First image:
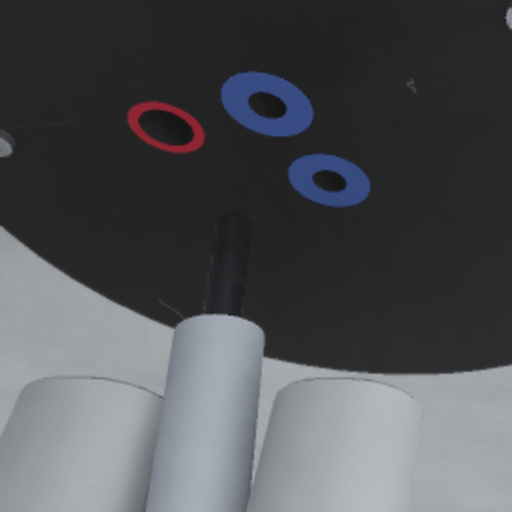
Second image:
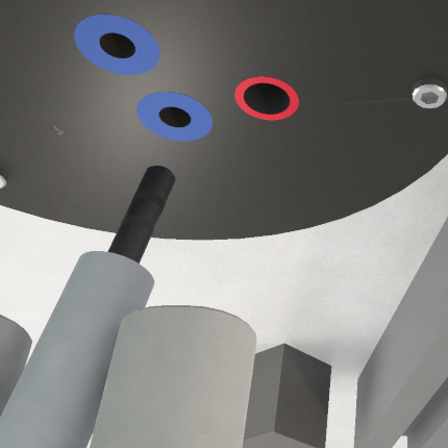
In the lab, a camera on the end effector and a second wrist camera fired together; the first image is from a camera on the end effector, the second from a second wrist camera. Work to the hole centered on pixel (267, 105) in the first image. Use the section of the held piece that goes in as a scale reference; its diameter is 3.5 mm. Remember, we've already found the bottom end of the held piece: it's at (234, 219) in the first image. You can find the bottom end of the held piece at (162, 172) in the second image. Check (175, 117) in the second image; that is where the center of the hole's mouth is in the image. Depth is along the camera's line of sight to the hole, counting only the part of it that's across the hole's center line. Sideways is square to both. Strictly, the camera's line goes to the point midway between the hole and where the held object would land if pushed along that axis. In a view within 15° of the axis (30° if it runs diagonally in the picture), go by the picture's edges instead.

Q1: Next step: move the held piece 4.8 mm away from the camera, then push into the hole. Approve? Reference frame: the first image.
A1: No. That move goes the wrong way. Tilt the held piece's back end 8° left, pivoting on its tip. Shift the held piece 4.8 mm toward the camera. Then push it straight in.
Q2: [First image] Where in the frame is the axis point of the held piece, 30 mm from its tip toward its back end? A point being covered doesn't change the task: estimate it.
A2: (200, 497)
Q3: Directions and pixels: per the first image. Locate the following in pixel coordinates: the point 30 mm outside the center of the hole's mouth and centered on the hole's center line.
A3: (189, 342)
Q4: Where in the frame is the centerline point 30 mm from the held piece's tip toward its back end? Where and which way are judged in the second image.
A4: (52, 415)
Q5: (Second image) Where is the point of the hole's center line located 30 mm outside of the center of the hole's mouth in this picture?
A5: (123, 325)
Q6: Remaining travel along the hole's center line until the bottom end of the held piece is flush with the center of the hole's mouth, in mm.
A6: 12.5 mm
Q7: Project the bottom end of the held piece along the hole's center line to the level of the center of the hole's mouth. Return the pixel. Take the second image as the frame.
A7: (181, 93)
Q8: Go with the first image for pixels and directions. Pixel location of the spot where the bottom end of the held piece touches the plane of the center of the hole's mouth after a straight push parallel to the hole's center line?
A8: (262, 133)
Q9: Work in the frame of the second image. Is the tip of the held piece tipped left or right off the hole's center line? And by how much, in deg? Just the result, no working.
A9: right, 8°
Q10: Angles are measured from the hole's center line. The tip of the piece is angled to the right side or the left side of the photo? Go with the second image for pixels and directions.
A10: It is angled to the right side.
